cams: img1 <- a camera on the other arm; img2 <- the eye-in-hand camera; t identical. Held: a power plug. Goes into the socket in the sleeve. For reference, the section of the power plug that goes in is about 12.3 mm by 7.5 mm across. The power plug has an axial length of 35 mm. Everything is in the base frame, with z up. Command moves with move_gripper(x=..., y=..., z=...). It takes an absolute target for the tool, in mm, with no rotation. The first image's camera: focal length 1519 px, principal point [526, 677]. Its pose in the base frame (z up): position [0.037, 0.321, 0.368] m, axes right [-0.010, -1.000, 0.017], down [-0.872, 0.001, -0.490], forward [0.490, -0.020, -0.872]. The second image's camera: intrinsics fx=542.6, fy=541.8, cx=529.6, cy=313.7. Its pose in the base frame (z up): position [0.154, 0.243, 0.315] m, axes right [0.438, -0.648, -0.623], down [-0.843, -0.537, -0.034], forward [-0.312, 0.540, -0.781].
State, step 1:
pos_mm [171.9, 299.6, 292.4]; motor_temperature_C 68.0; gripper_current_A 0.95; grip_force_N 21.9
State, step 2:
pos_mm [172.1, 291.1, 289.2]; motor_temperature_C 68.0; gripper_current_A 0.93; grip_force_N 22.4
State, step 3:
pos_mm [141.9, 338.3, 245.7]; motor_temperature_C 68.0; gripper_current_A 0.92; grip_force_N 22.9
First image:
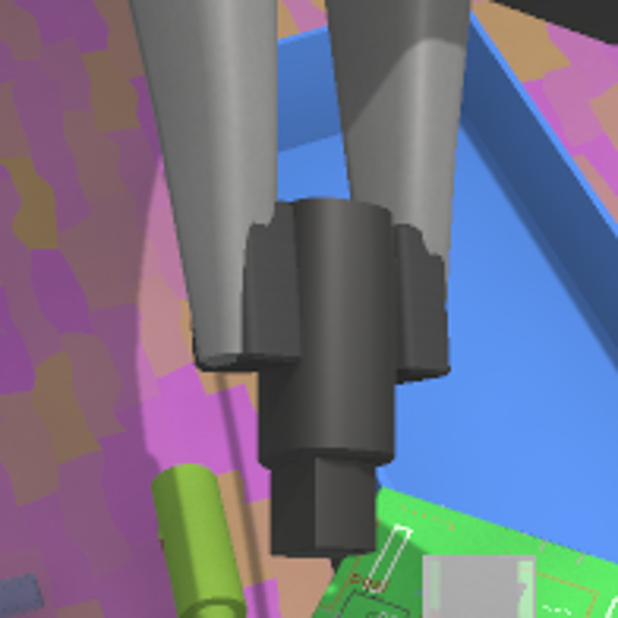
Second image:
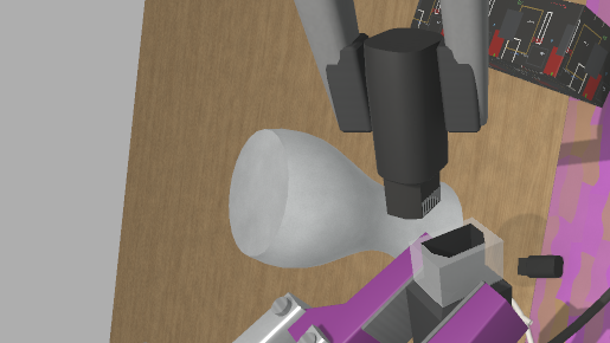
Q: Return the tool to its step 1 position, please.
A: move_gripper(x=171.9, y=299.6, z=292.4)
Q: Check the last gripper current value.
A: 0.92 A
